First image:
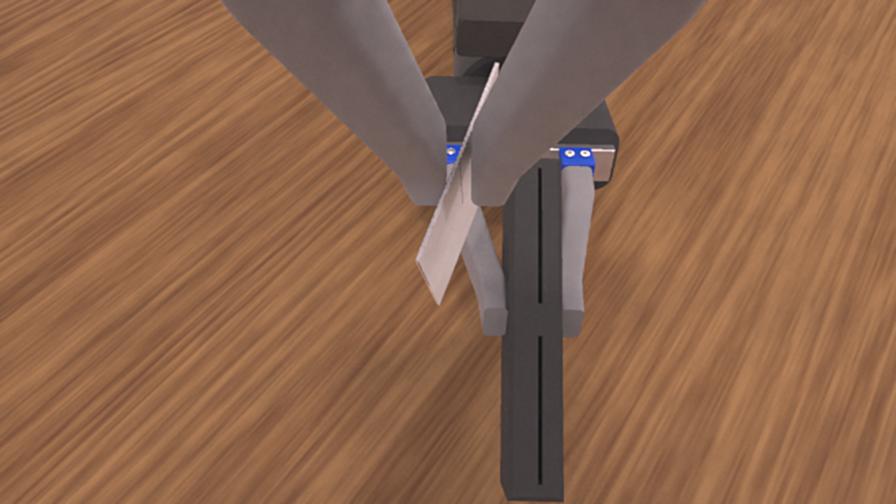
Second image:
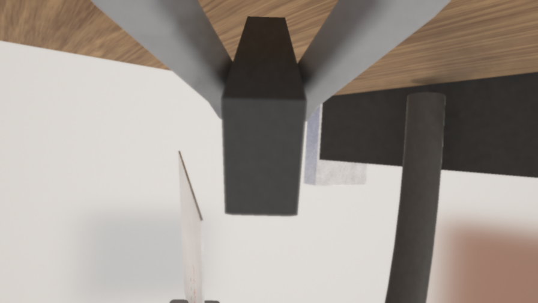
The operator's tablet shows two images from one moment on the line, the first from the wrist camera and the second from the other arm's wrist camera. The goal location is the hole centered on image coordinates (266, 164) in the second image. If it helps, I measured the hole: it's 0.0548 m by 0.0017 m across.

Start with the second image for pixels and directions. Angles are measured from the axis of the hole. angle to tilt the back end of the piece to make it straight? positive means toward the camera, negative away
-2.0°
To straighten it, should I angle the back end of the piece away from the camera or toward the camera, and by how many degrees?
Away from the camera, 2.0 degrees
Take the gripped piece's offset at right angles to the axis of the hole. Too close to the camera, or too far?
Too far.
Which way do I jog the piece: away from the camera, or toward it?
toward
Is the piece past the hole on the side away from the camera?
Yes
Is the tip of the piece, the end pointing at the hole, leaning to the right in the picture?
Yes
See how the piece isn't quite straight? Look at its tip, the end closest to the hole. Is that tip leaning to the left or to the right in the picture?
Right
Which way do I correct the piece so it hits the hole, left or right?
right
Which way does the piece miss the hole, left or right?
left
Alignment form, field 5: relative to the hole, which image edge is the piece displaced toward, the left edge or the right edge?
Left edge
